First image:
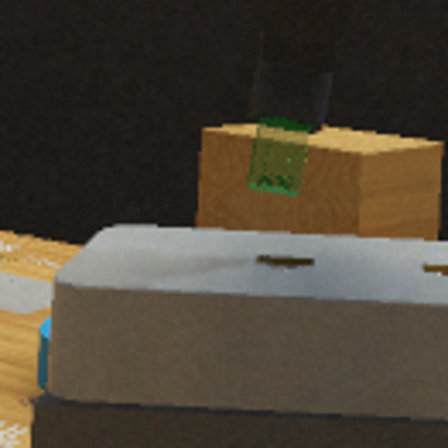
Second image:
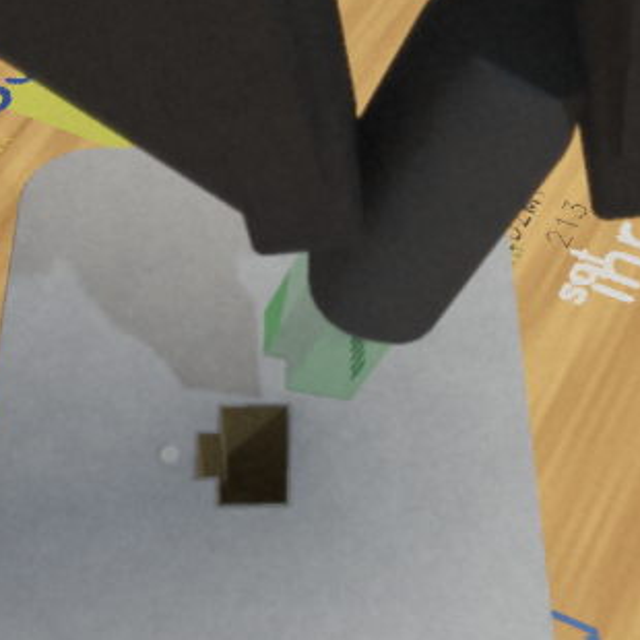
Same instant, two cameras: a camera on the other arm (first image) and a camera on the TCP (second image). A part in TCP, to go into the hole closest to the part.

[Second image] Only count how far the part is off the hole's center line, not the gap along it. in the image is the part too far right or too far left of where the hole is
too far right
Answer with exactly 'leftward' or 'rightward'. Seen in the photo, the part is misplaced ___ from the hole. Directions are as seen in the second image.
rightward
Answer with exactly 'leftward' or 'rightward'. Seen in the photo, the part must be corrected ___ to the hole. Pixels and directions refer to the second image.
leftward
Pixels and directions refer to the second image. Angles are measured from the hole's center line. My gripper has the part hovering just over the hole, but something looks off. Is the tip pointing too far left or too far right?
Too far left.
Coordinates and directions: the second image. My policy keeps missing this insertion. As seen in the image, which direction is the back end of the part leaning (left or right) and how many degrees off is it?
Right, 19 degrees
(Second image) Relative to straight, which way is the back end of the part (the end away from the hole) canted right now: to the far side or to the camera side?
Camera side
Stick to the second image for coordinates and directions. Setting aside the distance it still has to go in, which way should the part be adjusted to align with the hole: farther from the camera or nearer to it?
Nearer
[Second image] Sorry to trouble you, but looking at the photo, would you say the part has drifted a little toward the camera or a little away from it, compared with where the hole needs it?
away
